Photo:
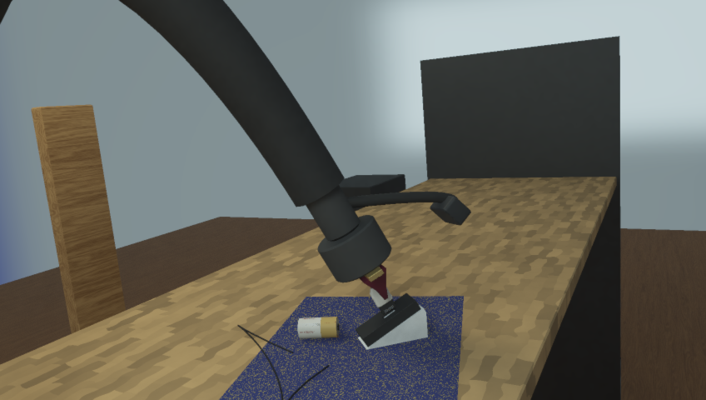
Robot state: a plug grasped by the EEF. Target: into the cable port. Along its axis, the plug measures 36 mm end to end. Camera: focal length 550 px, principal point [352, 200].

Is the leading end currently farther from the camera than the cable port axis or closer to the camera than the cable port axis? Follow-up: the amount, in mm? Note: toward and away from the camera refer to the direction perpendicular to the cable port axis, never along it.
Can't tell exactly from this view: probably between 1.0 mm farther and 12.0 mm farther. A closer look or another angle would help.

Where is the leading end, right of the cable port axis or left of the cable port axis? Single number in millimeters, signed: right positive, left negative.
2.5

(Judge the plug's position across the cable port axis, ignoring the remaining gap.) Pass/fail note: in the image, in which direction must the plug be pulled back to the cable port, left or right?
Left

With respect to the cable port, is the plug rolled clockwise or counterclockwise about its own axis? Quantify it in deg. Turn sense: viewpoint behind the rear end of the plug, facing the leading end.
Unclear from this view: probably between 19.0° clockwise and 10.0° counterclockwise. I'd look again from closer, or from another side.

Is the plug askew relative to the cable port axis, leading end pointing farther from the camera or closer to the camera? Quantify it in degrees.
5.7° closer
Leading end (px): [389, 309]
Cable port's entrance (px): [389, 313]
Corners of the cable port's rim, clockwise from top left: [381, 317], [394, 307], [396, 309], [383, 319]
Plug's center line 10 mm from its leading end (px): [385, 303]
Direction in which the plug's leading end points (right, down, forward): [0.49, 0.86, 0.16]
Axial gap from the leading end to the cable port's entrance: 2.5 mm
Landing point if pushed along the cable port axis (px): [390, 311]
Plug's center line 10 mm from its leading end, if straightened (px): [385, 303]
